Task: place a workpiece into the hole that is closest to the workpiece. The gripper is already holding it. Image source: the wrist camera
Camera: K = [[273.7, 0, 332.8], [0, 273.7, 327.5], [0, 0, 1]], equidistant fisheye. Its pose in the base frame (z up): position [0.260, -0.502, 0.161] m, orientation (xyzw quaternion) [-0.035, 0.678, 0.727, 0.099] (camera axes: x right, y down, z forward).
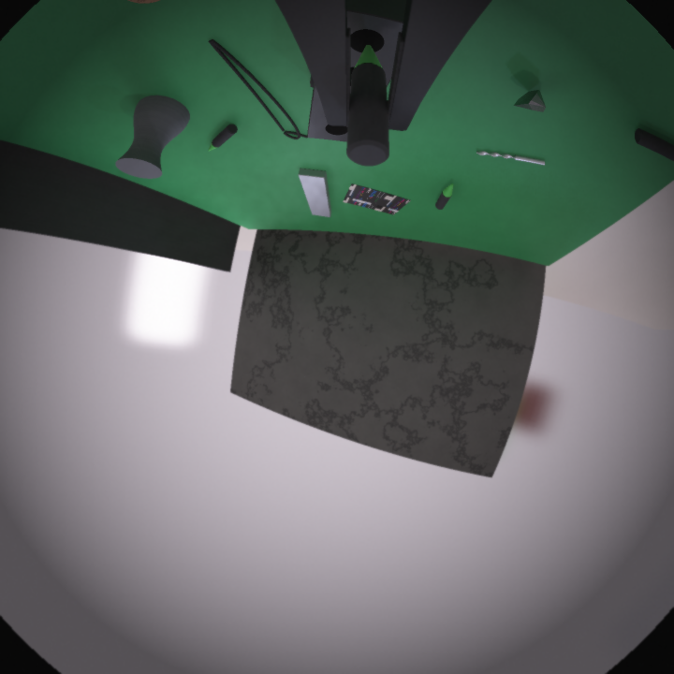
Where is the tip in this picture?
(368, 46)
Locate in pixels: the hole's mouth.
(366, 41)
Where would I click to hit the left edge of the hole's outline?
(348, 41)
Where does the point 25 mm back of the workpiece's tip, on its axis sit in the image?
(368, 76)
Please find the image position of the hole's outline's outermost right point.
(384, 42)
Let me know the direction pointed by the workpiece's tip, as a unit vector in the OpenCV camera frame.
[0.07, -1.00, 0.04]
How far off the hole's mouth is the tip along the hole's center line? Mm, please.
1.4 mm
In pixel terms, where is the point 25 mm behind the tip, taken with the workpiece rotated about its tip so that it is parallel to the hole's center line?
(368, 83)
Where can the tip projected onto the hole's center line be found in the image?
(366, 43)
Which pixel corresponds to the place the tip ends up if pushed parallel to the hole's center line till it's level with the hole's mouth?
(368, 45)
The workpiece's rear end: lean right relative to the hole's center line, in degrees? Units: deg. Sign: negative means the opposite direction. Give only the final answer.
0
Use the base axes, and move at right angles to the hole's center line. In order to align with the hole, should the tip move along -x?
No
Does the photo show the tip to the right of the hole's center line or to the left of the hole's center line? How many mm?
0.8 mm right
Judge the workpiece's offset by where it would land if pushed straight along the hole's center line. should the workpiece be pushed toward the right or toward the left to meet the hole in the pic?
toward the left
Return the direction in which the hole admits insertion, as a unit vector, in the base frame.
[0.13, -0.03, -0.99]
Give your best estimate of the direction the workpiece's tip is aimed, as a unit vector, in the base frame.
[0.13, 0.11, -0.99]
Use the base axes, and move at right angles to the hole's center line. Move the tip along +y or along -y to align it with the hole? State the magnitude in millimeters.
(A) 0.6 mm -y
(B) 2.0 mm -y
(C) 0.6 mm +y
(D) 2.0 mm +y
B
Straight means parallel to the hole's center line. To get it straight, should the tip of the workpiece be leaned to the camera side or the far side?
Lean it 8° to the camera side.
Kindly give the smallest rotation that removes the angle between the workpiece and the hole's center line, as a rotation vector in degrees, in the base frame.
[-8, 0, -1]
